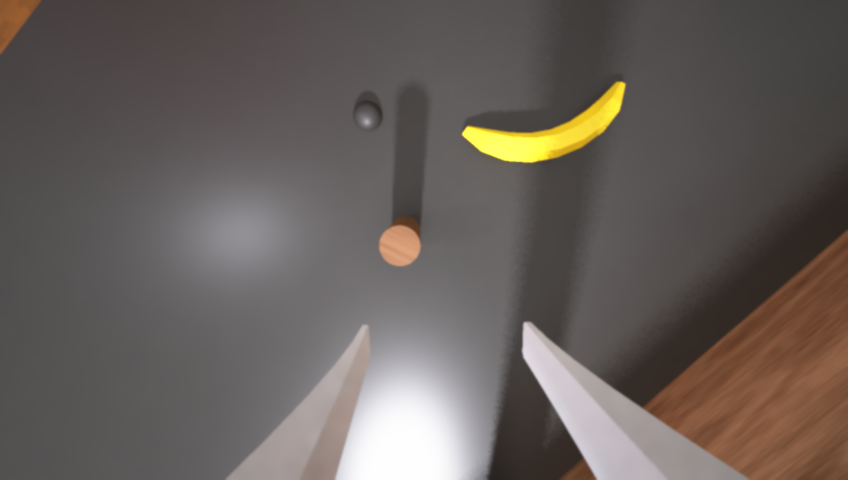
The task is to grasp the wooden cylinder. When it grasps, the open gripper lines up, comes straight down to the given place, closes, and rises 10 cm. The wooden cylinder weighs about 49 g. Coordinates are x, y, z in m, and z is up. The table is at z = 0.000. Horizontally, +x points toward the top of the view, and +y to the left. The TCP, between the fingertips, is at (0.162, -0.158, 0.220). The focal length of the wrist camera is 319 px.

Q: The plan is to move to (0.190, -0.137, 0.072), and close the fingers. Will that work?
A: Yes.
